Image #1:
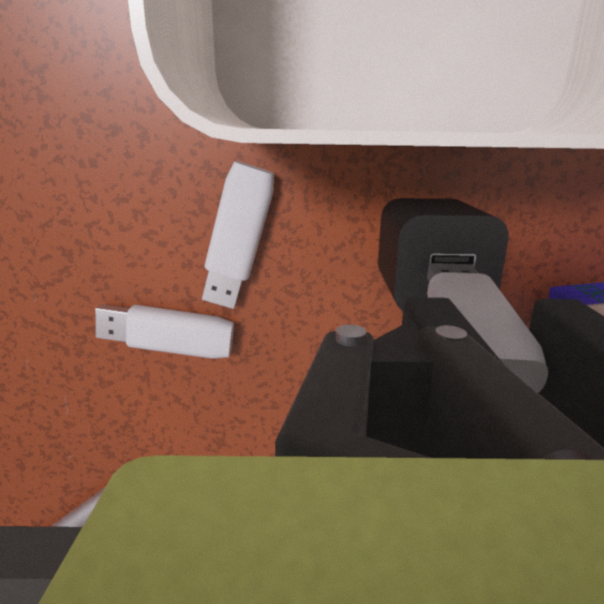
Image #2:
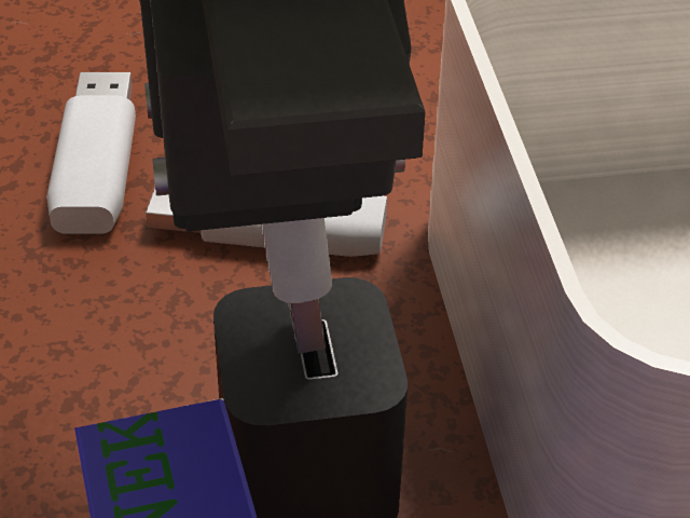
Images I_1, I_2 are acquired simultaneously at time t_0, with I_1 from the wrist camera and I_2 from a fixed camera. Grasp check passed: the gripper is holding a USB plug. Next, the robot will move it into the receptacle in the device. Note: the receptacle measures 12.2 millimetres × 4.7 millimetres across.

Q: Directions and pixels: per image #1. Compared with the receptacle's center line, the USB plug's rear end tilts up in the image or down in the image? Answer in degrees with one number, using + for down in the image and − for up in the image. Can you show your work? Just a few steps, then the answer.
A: Tip at (449, 271)
30 mm back along its center line: (478, 323)
If it were straight, that would be at (491, 312)
The difference has a component of 11.2 px down in the image
At about 4.32 px/mm, that's 11.2 / 4.32 = 2.6 mm
Its rear end leans asin(2.6 / 30) = 5° that way, so its tip points up in the image
Answer: +5
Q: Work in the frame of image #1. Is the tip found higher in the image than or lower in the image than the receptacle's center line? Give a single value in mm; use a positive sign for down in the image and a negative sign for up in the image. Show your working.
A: Tip at (449, 271), receptacle at (452, 263)
Gap along the axis ≈ 3.6 mm
Pushed straight in, it lands at (445, 267)
Its miss has a component of 4.3 px down in the image
Scale that way ≈ 3.4 px/mm
Offset = 4.3 / 3.4 = 1.3 mm
Answer: +1.3
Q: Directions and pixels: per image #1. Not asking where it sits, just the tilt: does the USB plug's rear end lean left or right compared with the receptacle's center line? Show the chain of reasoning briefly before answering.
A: Tip at (449, 271)
30 mm back along its center line: (478, 323)
If it were straight, that would be at (491, 312)
The difference has a component of 11.2 px left
At about 4.65 px/mm, that's 11.2 / 4.65 = 2.4 mm
Its rear end leans asin(2.4 / 30) = 5° that way, so its tip points right
Answer: left
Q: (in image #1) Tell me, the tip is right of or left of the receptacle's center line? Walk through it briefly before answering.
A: Tip at (449, 271), receptacle at (452, 263)
Gap along the axis ≈ 3.6 mm
Pushed straight in, it lands at (445, 267)
Its miss has a component of 5.7 px left
Scale that way ≈ 3.51 px/mm
Offset = 5.7 / 3.51 = 1.6 mm
Answer: left
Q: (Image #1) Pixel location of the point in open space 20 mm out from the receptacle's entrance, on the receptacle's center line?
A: (477, 286)
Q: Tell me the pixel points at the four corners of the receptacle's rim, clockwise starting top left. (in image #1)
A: (431, 254), (474, 255), (472, 271), (429, 270)
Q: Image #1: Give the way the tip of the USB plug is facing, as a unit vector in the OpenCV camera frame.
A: [0.08, -0.43, 0.90]
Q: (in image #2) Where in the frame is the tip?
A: (306, 327)
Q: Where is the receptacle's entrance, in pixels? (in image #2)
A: (316, 348)
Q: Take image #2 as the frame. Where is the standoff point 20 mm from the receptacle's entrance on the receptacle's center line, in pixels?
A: (316, 260)
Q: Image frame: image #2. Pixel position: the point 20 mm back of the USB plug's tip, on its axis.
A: (293, 232)
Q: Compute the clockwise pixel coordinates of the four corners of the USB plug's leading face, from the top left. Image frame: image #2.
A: (288, 305), (315, 301), (326, 349), (298, 354)
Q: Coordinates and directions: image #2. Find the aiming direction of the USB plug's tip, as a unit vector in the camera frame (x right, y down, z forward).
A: [0.08, 0.76, 0.64]
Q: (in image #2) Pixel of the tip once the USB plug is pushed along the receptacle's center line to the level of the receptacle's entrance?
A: (306, 342)
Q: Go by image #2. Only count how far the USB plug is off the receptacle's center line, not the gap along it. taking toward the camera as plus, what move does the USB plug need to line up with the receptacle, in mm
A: +1.4 mm
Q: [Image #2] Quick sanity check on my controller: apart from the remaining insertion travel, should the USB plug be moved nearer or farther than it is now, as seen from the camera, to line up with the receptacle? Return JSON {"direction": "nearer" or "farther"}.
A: {"direction": "nearer"}
